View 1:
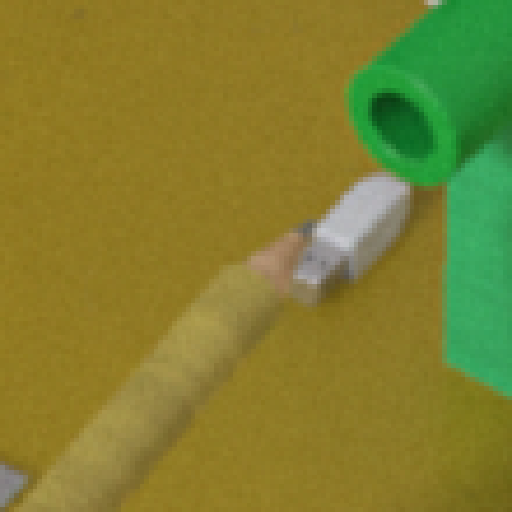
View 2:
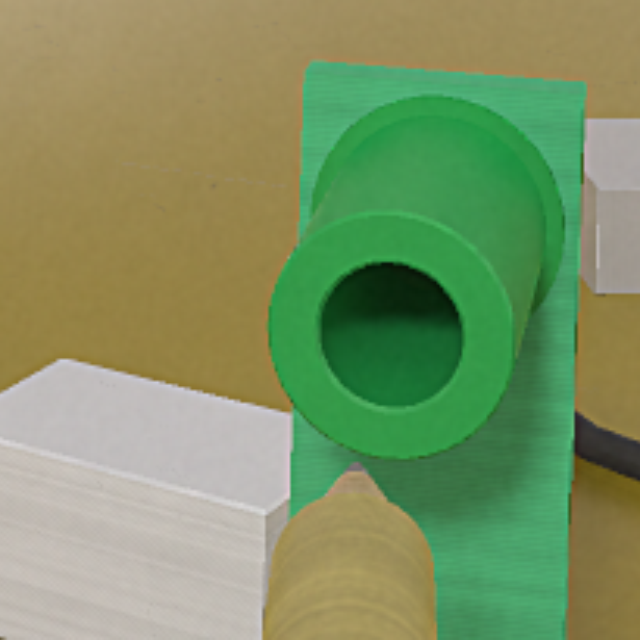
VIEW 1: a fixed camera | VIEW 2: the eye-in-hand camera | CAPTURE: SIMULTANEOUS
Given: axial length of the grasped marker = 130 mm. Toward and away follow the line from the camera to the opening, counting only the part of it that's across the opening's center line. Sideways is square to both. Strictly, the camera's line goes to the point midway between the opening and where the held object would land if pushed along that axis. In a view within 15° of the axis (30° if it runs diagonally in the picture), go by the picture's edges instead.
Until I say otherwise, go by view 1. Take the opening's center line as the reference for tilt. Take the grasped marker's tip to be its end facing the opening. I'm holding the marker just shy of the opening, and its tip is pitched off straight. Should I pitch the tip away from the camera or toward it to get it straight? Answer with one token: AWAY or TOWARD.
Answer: TOWARD
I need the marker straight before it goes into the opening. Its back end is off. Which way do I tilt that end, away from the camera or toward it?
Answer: Away from the camera.
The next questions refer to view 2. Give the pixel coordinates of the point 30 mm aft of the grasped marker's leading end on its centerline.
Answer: (350, 621)
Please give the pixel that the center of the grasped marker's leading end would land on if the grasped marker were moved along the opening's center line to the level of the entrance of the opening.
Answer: (399, 359)
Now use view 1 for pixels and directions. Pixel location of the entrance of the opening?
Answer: (401, 127)
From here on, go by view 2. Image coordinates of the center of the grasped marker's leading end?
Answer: (356, 469)
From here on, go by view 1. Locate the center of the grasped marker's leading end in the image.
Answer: (312, 222)
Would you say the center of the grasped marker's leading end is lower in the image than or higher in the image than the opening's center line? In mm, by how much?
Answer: lower, 2.0 mm
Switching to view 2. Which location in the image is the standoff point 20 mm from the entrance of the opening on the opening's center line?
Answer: (358, 414)
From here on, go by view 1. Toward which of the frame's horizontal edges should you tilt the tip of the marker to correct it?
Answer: Toward the bottom edge
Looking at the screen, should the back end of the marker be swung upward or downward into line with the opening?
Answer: upward
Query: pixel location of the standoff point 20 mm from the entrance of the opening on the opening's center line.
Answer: (331, 189)
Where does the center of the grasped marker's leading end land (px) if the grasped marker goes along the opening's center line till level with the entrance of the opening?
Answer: (405, 139)
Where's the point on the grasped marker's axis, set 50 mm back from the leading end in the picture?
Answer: (164, 396)
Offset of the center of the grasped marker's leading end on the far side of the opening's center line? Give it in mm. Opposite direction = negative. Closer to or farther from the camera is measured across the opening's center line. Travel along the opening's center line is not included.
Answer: 1.3
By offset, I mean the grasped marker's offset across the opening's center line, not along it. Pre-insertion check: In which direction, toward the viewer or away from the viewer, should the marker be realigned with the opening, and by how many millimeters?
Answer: Toward the viewer, 1.3 mm
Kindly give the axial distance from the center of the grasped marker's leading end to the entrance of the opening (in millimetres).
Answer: 26.7 mm
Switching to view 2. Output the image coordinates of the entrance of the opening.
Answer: (390, 336)
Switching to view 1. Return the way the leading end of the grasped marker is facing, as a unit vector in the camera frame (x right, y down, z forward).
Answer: [0.53, -0.66, 0.53]
